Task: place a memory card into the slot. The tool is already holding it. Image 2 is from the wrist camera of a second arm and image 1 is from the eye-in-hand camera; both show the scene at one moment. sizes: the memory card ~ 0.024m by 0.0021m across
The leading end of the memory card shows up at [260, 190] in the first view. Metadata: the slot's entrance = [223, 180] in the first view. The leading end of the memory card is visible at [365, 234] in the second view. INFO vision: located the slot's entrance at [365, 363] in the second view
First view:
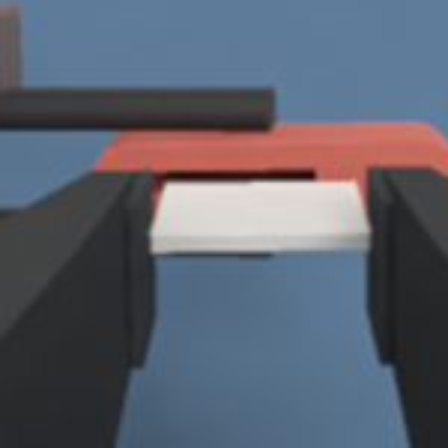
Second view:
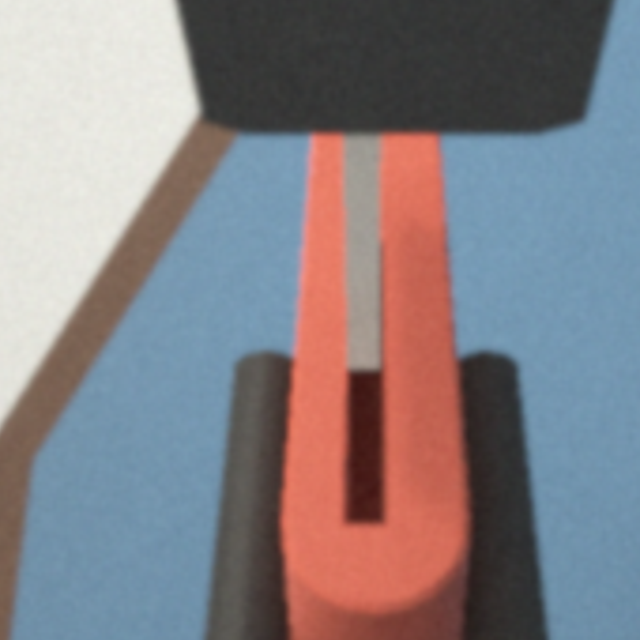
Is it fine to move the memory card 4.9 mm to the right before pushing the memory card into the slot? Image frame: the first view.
Not yet. That move goes the wrong way. Shift the memory card 4.9 mm to the left. Then push it straight in.
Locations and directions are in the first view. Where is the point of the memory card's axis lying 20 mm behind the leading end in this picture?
[260, 221]
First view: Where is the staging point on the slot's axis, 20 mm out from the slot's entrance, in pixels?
[219, 209]
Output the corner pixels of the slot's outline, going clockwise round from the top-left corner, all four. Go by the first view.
[129, 171], [316, 168], [317, 189], [130, 192]
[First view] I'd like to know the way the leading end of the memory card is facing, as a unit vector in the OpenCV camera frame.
[0.02, -0.22, 0.98]
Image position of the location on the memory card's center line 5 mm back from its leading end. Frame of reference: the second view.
[365, 181]
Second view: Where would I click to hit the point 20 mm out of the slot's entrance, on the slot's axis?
[363, 149]
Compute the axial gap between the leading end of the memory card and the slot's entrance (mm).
8.0
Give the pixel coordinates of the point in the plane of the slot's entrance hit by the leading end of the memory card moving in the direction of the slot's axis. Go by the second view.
[366, 311]
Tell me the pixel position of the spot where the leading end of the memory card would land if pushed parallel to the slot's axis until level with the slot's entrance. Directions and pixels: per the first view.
[260, 179]
